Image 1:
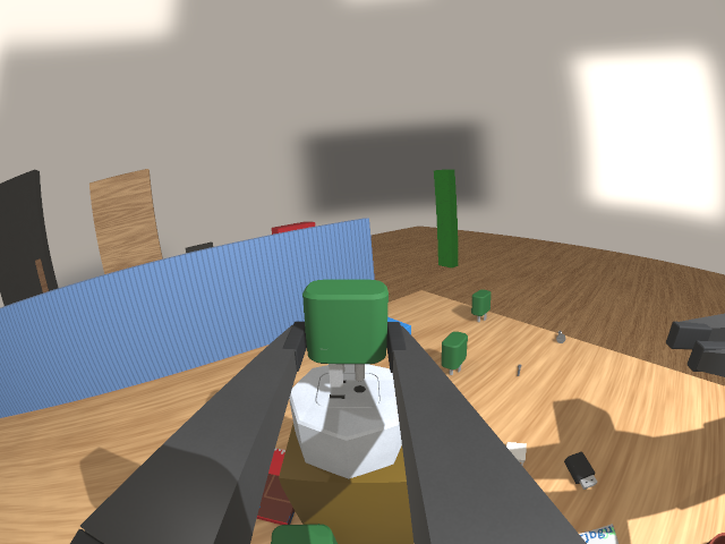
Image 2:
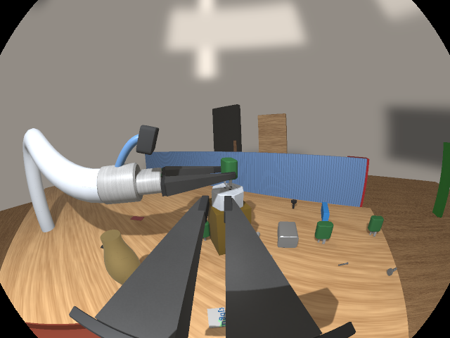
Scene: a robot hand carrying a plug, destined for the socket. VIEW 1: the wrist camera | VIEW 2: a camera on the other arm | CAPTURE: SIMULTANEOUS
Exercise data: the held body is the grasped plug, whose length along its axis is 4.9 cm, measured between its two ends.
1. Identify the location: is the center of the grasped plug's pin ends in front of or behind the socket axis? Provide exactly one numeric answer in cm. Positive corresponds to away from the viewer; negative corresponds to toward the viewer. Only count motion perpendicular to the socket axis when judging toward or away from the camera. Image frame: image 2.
0.0
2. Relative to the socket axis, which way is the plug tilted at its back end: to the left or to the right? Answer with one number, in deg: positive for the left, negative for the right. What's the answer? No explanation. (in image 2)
+0.1
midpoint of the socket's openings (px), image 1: (348, 389)
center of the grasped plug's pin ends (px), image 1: (348, 379)
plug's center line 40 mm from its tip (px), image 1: (346, 306)
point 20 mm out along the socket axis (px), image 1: (347, 356)
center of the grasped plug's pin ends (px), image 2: (229, 184)
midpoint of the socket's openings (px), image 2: (229, 188)
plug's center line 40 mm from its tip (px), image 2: (229, 164)
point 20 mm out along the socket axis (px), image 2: (229, 178)
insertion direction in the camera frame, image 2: [0.01, 0.96, 0.27]
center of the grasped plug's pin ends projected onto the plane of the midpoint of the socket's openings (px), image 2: (229, 188)
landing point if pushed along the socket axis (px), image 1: (348, 389)
